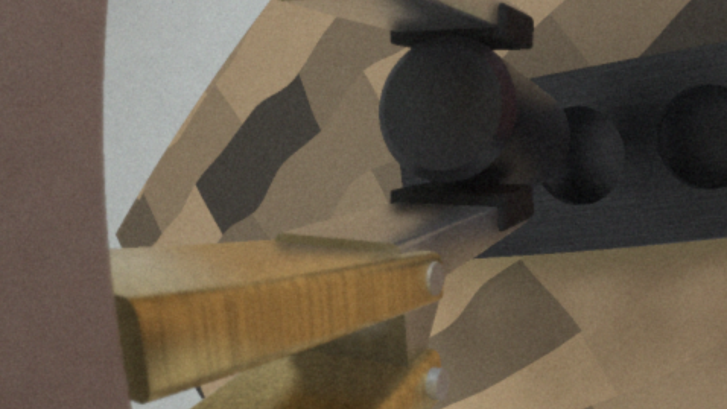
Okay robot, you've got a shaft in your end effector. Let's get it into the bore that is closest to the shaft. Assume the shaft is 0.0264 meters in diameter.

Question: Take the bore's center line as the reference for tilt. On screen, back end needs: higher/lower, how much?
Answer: Lower, 6°

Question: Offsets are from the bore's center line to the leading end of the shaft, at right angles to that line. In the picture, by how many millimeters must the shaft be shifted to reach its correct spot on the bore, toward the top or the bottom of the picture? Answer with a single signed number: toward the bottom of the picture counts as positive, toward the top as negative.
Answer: +6.0 mm

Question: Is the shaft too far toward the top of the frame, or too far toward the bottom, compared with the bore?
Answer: Too far toward the top

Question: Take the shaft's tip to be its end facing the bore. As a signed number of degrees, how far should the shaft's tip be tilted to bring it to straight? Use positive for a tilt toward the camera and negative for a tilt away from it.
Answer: +14°

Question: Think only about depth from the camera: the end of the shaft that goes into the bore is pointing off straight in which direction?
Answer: Away from the camera
